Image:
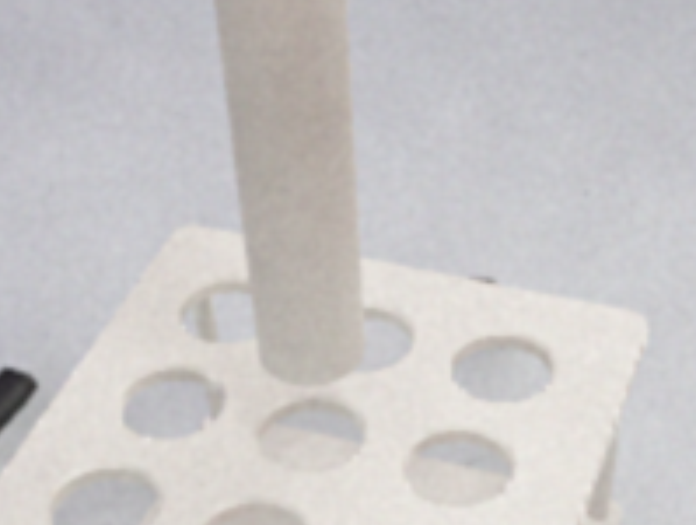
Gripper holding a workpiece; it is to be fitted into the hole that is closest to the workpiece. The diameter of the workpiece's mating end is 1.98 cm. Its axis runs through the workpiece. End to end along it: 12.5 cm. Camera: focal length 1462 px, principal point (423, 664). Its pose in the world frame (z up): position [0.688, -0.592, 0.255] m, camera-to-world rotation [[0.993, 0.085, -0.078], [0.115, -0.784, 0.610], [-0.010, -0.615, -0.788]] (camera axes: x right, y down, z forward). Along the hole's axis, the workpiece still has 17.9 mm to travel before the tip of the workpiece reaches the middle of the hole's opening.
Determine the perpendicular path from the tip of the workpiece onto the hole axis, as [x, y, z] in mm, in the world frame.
[-1.2, -1.7, 0.0]
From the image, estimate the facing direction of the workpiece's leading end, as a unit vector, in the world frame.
[0.00, 0.00, -1.00]
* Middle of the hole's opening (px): (310, 432)
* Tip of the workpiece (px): (312, 354)
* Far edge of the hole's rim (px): (307, 396)
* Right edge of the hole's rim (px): (363, 427)
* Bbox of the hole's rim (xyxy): [257, 396, 364, 469]
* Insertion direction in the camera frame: [0.01, 0.62, 0.79]
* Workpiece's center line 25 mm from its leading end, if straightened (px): (301, 239)
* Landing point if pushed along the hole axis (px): (318, 426)
